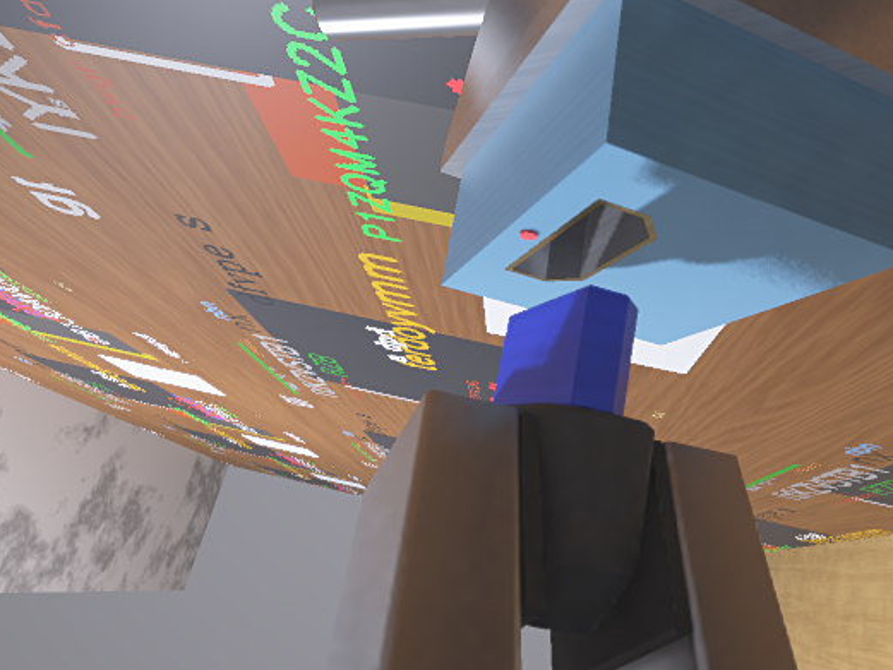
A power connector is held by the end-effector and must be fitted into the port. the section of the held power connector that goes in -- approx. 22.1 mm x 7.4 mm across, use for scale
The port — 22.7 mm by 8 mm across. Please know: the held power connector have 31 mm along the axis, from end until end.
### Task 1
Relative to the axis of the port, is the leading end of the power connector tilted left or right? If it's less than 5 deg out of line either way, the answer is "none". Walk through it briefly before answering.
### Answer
Leading end at (574, 309)
20 mm back along its center line: (544, 493)
If it were straight, that would be at (552, 494)
The difference has a component of 8.5 px left
At about 9.76 px/mm, that's 8.5 / 9.76 = 0.9 mm
Its rear end leans asin(0.9 / 20) = 3° that way, so its leading end points right
Answer: none
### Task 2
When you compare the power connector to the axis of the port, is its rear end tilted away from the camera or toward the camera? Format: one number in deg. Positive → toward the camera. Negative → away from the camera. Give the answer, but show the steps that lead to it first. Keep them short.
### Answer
Leading end at (574, 309)
20 mm back along its center line: (544, 493)
If it were straight, that would be at (552, 494)
The difference has a component of 1.7 px away from the camera
At about 0.84 px/mm, that's 1.7 / 0.84 = 2.0 mm
Its rear end leans asin(2.0 / 20) = 6° that way, so its leading end points toward the camera
Answer: -6
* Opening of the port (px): (581, 249)
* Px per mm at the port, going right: 8.8
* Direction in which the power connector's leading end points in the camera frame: [0.18, -0.95, 0.24]
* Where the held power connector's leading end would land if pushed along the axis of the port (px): (581, 249)
